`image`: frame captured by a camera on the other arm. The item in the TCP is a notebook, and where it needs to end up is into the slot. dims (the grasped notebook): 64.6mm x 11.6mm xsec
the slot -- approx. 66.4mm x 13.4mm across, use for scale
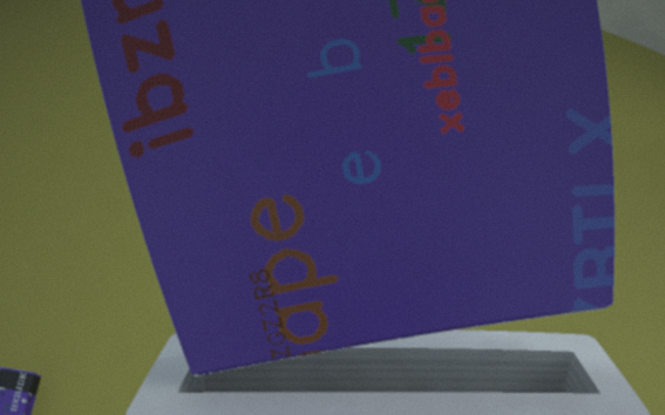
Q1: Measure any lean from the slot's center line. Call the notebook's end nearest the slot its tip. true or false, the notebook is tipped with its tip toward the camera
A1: true
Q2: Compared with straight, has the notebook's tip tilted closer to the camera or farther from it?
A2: Closer to the camera.
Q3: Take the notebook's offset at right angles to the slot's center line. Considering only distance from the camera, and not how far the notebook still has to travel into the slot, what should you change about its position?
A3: Move it closer to the camera
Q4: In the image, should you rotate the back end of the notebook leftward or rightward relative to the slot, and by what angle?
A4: Rightward, 11°
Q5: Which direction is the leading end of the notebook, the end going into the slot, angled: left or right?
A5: right
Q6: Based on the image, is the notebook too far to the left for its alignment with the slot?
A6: No
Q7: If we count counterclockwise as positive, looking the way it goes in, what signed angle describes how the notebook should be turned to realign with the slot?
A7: -2°
